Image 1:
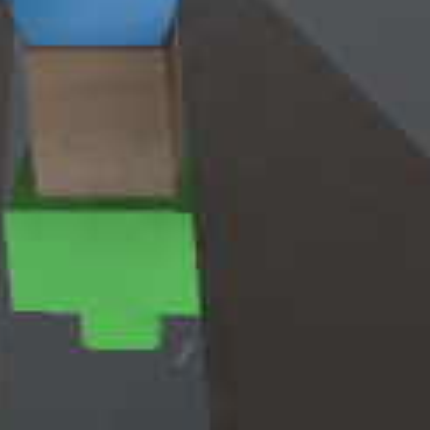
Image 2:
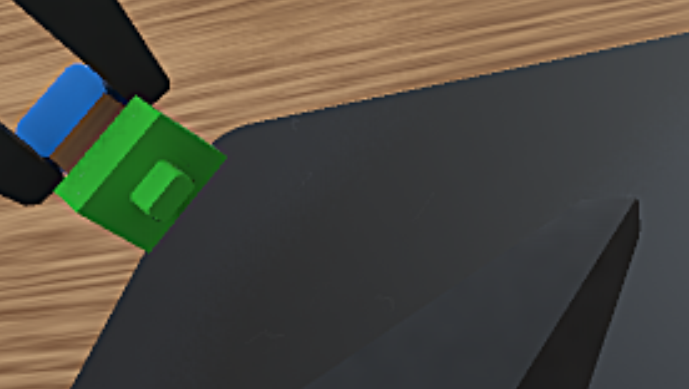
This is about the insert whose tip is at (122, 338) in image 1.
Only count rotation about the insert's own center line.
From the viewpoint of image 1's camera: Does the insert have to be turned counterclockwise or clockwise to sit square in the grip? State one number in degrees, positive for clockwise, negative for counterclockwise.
-8
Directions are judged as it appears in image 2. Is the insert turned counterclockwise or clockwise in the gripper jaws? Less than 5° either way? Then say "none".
counterclockwise
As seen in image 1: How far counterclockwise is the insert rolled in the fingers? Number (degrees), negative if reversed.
-8
